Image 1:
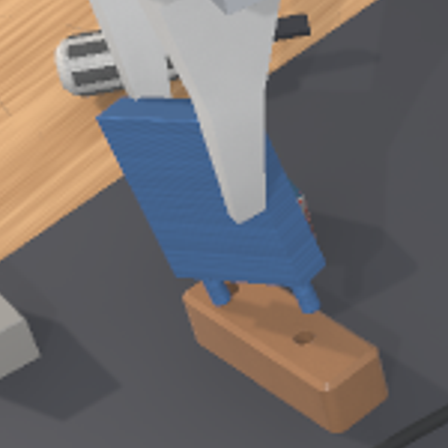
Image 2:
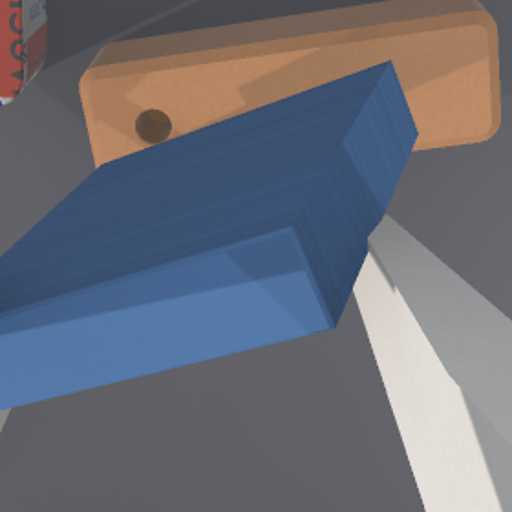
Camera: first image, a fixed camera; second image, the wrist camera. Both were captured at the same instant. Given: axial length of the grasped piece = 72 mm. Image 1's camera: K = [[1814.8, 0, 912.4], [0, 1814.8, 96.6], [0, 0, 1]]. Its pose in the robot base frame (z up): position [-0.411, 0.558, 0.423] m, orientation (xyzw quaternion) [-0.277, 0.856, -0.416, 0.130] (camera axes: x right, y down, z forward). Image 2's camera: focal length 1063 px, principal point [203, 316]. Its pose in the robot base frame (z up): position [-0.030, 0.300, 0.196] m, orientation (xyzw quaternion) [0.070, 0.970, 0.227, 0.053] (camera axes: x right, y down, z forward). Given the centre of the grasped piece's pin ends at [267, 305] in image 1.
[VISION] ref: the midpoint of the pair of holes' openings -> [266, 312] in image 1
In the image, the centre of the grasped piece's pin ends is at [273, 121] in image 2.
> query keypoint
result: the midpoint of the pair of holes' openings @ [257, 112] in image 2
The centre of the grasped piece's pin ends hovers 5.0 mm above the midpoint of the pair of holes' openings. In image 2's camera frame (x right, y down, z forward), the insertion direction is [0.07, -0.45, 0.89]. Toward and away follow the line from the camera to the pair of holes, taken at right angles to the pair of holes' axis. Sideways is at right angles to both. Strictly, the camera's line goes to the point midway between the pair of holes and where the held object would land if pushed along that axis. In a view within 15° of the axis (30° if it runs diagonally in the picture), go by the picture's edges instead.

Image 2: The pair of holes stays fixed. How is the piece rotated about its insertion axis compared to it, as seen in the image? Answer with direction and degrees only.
counterclockwise 15 degrees
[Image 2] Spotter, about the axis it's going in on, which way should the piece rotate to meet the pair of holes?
Clockwise
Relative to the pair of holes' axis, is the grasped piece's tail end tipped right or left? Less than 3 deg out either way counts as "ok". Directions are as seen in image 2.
Left
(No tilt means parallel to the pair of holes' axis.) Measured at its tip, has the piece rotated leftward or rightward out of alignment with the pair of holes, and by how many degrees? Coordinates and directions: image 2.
Rightward, 14°
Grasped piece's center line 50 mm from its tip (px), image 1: [202, 171]
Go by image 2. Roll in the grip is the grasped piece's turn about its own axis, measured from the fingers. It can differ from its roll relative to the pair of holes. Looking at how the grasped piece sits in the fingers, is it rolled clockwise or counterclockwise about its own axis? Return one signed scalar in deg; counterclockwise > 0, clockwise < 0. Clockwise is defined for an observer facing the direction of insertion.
25
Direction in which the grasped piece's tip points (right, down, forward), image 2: [0.31, -0.47, 0.82]
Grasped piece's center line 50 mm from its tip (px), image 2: [171, 250]
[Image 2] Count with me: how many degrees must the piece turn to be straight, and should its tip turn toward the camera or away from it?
4 degrees, away from the camera.
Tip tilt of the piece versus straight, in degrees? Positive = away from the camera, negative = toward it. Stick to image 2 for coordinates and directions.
-4°
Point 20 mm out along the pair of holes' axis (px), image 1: [252, 265]
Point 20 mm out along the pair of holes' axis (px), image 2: [254, 148]
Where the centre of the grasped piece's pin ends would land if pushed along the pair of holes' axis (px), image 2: [273, 113]
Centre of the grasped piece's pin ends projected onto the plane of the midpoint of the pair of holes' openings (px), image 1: [270, 317]
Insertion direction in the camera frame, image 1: [-0.01, 0.78, 0.62]
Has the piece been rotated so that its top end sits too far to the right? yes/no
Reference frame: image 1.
no
